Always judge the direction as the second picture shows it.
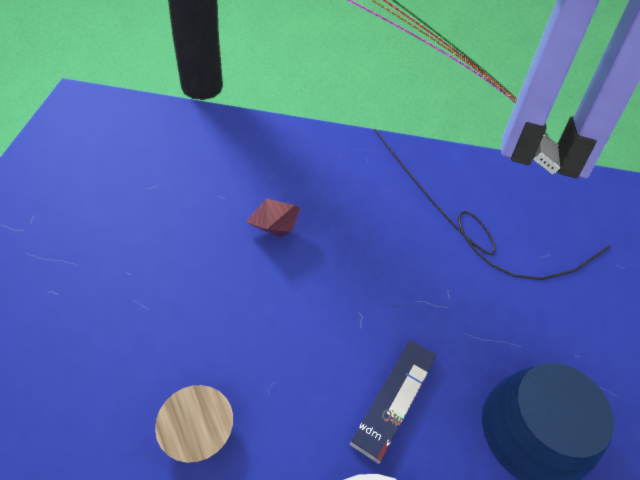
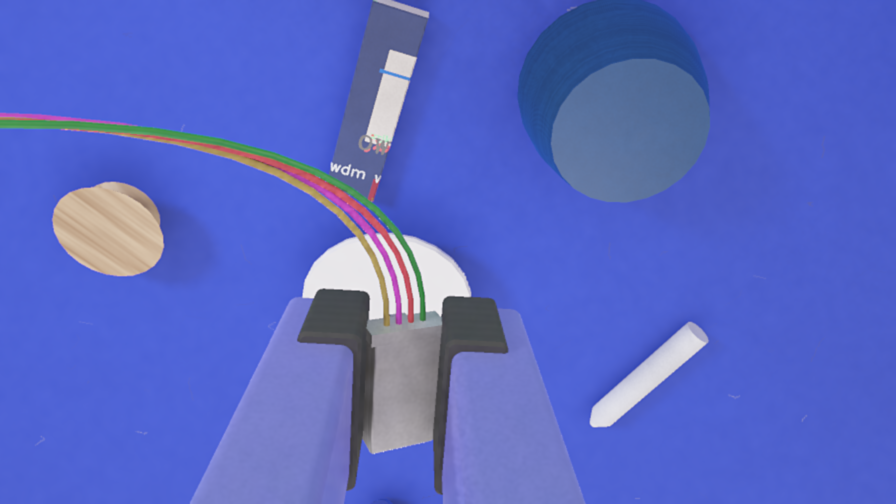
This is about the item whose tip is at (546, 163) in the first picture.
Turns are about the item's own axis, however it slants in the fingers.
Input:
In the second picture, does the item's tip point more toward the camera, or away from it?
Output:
Away

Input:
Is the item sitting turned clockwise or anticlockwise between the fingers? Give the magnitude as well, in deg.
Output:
Anticlockwise, 24 degrees

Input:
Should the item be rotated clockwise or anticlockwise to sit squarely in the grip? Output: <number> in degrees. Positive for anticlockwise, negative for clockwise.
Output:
-24
